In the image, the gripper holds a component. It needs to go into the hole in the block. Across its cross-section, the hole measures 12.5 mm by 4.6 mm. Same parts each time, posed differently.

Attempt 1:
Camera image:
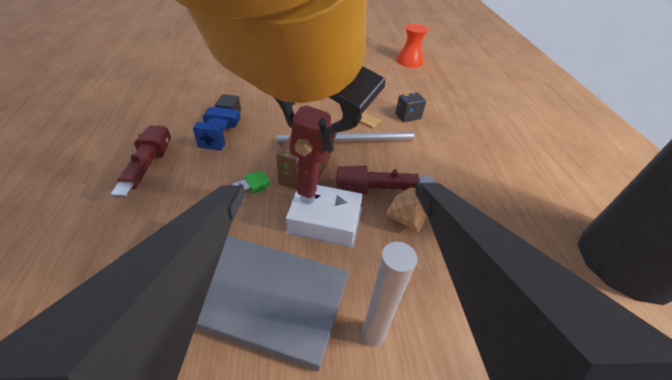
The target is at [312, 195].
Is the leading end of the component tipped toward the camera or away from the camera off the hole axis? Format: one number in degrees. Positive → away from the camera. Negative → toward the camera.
3
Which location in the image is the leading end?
[306, 200]
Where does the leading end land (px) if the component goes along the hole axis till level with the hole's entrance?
[306, 201]
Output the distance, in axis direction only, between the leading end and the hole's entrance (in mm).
1 mm

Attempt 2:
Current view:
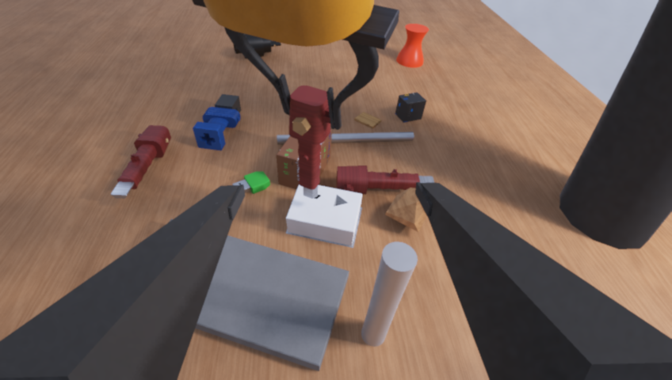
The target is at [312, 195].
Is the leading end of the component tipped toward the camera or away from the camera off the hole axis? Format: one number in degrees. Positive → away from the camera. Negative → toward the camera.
-3
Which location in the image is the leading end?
[309, 195]
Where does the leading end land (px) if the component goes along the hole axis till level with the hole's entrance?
[309, 203]
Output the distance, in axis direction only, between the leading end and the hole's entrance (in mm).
11 mm

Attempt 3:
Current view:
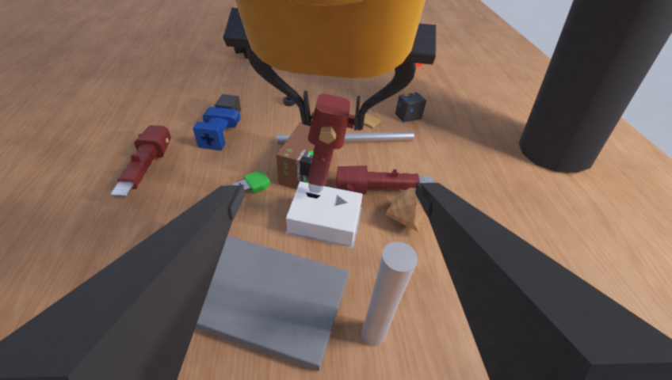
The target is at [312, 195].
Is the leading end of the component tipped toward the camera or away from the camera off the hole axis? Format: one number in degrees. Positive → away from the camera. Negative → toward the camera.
3
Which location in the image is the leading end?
[315, 190]
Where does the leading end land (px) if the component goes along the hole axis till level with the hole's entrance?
[315, 193]
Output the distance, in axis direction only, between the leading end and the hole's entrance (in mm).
4 mm

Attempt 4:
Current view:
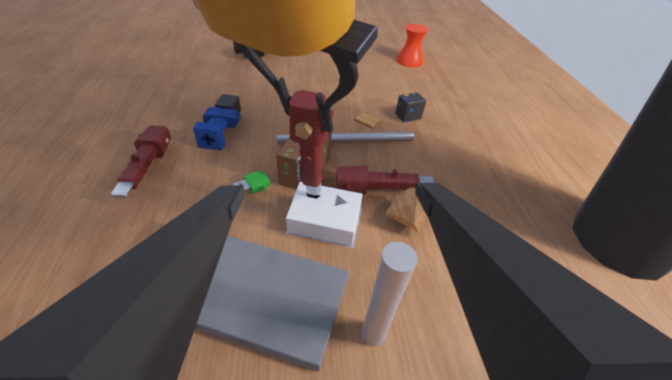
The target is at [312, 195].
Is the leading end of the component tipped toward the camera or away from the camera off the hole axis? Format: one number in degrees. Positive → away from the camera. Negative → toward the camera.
-1
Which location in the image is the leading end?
[312, 192]
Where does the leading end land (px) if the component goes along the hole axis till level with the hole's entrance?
[312, 195]
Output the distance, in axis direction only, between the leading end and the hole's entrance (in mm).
4 mm

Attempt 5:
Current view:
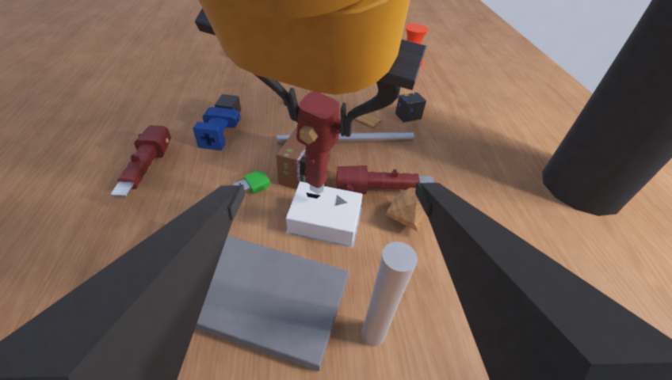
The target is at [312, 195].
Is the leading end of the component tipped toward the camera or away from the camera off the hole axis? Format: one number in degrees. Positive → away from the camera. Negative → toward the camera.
5
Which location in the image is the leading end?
[315, 190]
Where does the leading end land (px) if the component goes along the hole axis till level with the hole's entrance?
[315, 199]
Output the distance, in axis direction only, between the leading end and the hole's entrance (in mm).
11 mm

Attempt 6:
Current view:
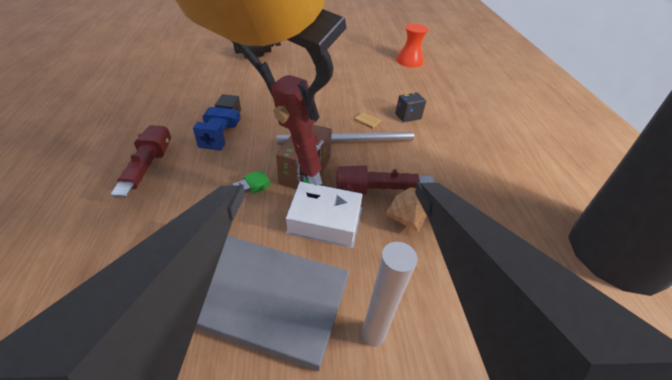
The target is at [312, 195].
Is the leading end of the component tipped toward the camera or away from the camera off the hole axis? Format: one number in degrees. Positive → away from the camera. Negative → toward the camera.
-3
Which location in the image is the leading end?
[314, 182]
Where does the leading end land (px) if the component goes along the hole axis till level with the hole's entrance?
[314, 190]
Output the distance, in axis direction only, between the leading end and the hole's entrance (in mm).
10 mm

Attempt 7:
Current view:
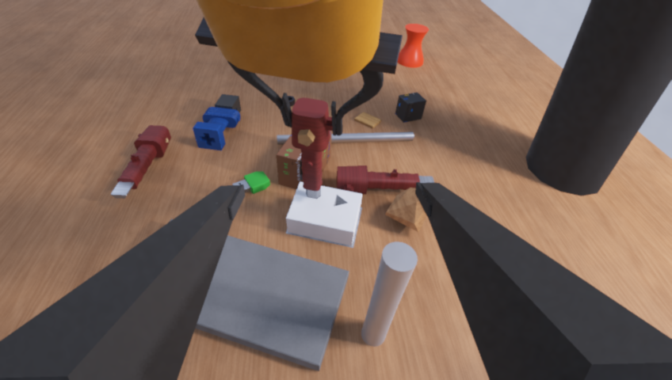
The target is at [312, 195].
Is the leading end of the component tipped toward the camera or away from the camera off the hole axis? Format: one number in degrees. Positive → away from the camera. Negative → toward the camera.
0
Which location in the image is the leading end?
[312, 195]
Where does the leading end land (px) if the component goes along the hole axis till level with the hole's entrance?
[312, 195]
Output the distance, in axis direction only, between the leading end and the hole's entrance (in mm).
0 mm
